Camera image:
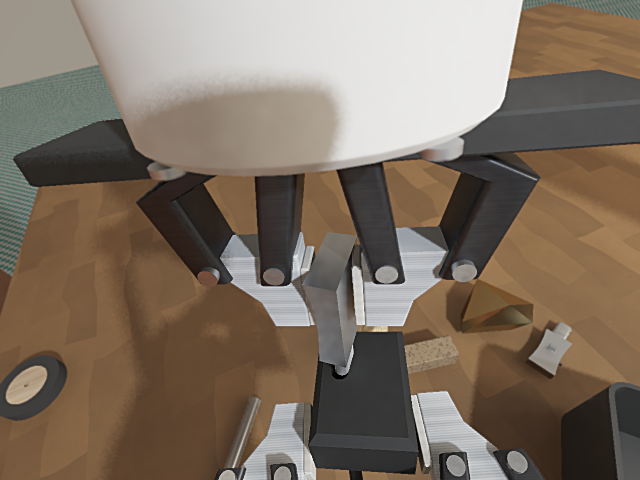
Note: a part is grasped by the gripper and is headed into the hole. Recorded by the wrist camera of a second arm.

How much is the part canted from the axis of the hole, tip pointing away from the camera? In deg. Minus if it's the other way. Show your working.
If it were straight, the part would be seen about 34° from end-on
It's seen about 29° from end-on
Its back end leans 34 - 29 = 5° closer to the camera, so its tip points farther from the camera
=> 5
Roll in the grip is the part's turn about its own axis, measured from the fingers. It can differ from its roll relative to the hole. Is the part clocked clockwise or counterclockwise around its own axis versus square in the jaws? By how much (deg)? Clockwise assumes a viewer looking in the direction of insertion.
clockwise, 14°
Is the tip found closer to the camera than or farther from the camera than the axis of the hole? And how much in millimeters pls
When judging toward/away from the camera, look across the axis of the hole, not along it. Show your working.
Tip at (344, 361), hole at (340, 363)
Gap along the axis ≈ 0.6 mm
Pushed straight in, it lands at (344, 362)
Its miss has a component of 0.8 px farther from the camera
Scale that way ≈ 2.8 px/mm
Offset = 0.8 / 2.8 = 0.3 mm
=> farther, 0.3 mm
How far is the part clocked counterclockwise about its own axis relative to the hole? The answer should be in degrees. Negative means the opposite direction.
-14
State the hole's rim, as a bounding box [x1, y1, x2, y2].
[331, 348, 348, 379]
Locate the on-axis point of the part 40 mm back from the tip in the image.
(333, 275)
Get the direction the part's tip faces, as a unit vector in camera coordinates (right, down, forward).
[0.12, 0.75, 0.65]
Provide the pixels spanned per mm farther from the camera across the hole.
2.8
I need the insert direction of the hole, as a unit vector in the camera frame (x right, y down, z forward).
[0.11, 0.81, 0.58]
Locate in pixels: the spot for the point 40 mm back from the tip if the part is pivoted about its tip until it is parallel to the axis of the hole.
(333, 264)
